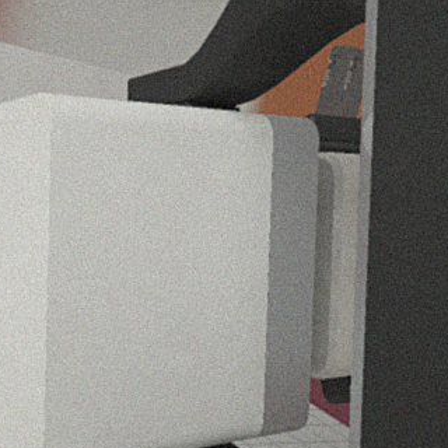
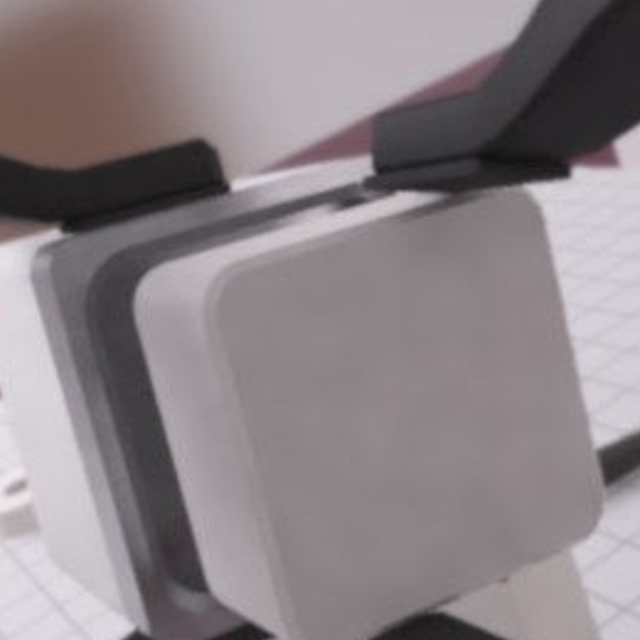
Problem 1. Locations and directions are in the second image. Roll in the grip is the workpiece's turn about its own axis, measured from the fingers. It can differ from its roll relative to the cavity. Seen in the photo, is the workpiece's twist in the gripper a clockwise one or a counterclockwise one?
It's a counterclockwise twist.

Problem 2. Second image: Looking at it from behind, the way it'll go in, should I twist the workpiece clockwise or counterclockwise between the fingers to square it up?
clockwise

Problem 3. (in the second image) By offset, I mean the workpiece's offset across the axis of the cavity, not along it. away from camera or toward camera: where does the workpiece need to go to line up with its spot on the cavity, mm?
away from camera, 0.7 mm
